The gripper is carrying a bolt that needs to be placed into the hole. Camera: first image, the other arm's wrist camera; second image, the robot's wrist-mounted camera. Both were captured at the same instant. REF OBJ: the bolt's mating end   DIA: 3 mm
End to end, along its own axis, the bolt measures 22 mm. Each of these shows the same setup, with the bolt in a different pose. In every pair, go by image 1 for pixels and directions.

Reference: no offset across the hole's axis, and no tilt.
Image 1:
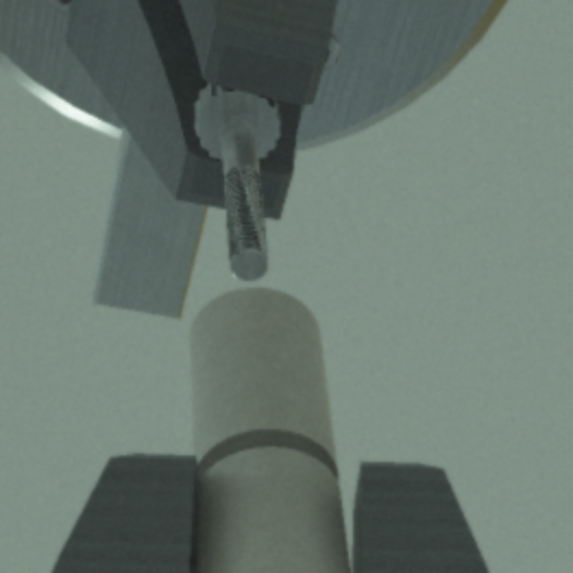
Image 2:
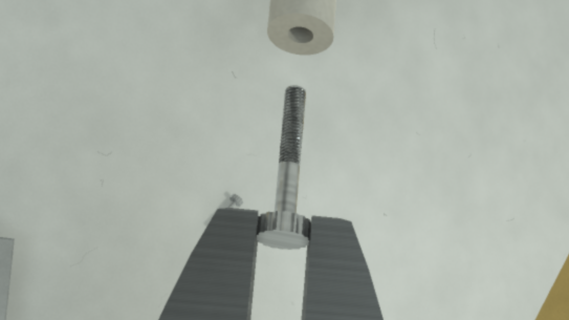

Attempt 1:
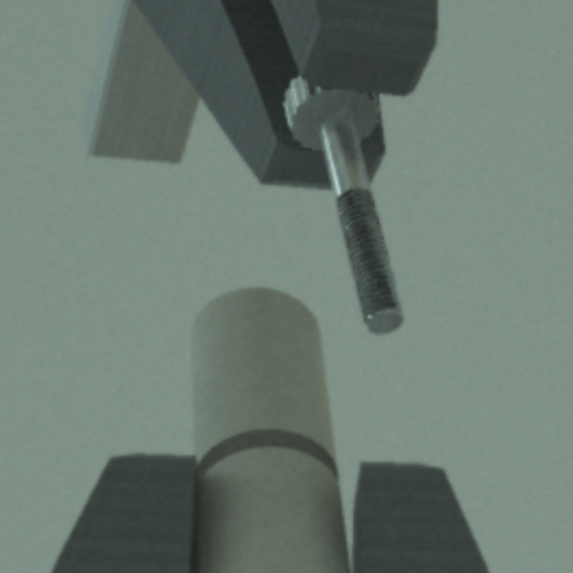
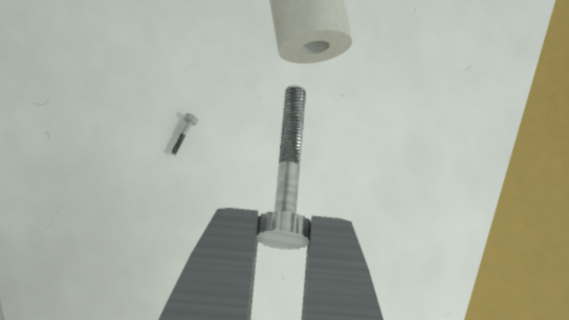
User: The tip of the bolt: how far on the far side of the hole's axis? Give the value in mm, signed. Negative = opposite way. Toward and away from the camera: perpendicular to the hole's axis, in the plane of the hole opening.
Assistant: 1.1
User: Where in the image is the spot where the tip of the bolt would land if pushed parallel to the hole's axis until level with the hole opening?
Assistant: (387, 338)

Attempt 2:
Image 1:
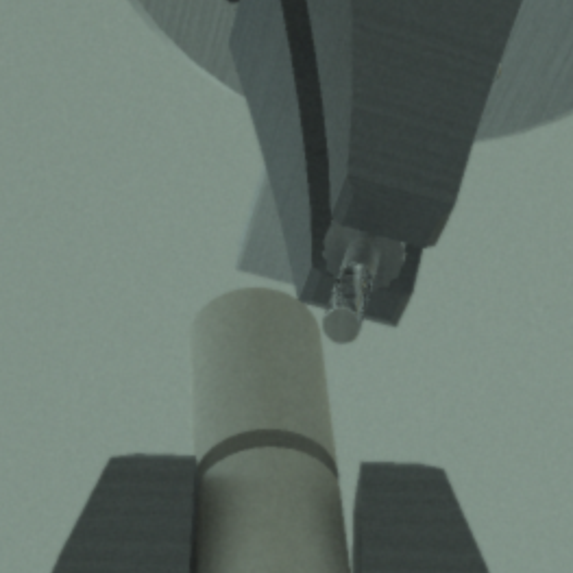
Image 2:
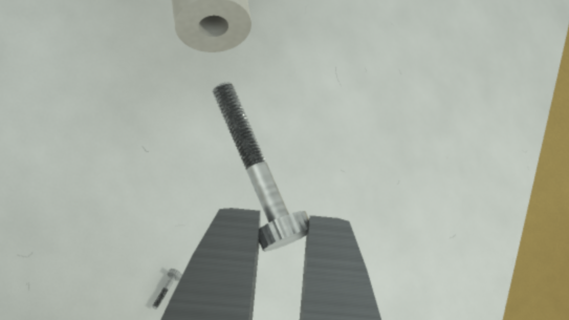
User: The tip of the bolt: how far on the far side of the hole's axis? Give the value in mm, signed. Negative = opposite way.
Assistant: 2.5
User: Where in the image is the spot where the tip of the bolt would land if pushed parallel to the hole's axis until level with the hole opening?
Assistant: (346, 360)

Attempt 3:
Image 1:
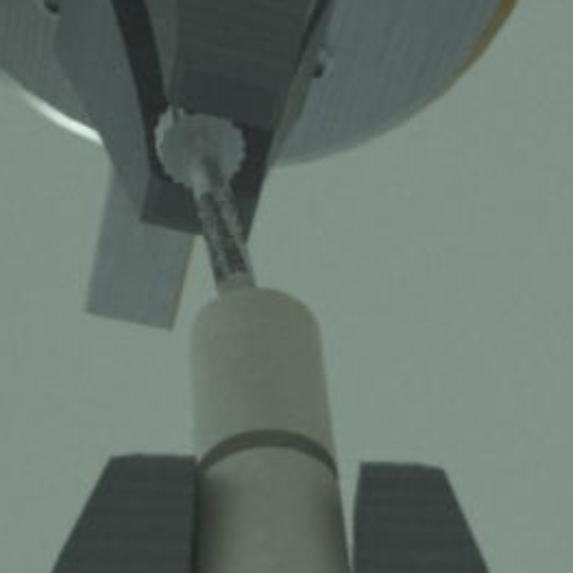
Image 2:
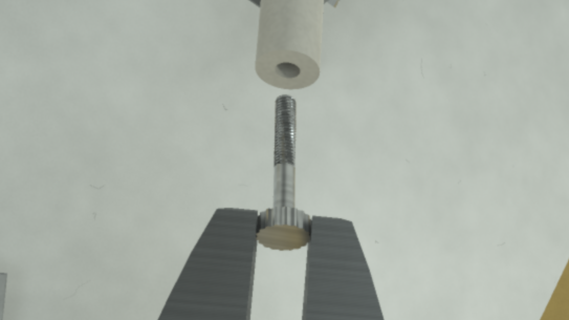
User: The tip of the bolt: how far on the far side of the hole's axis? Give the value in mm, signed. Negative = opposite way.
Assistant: -0.2
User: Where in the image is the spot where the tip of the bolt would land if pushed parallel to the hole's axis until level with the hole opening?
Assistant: (241, 339)

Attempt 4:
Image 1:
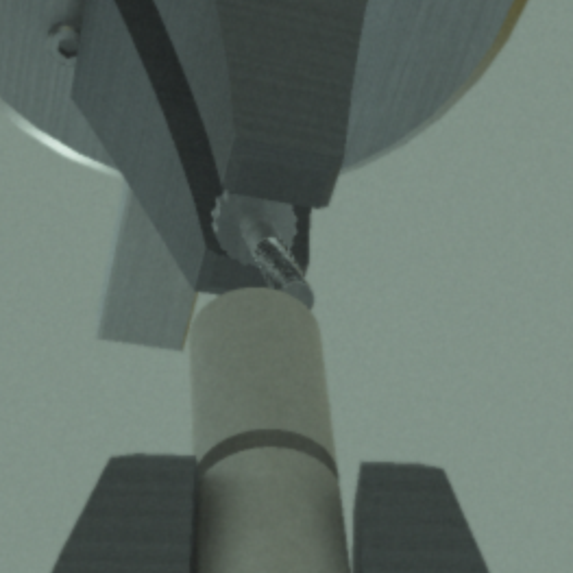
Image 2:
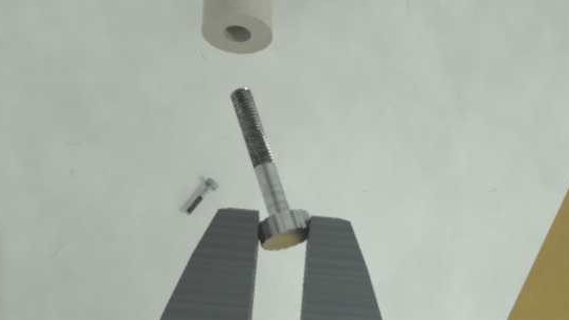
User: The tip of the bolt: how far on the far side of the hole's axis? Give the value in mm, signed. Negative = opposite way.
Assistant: 1.7
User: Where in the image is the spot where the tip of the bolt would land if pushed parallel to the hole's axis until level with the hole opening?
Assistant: (302, 356)

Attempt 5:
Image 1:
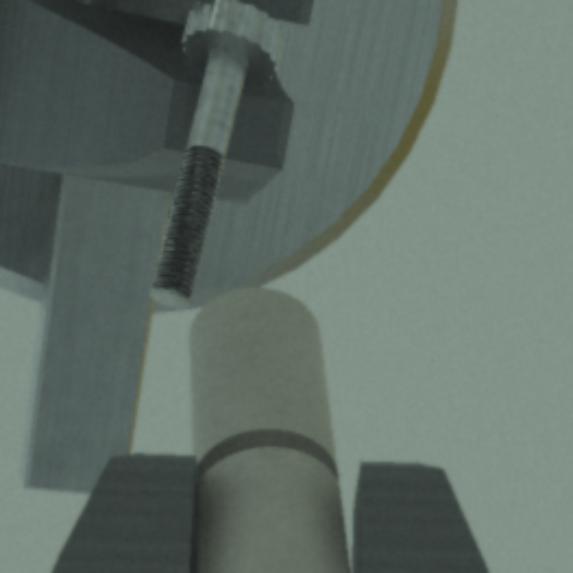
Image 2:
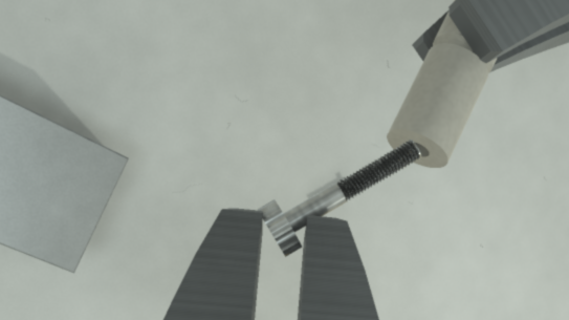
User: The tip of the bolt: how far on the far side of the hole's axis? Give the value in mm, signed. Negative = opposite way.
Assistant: -1.7
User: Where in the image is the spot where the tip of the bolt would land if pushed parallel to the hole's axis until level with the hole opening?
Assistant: (170, 324)
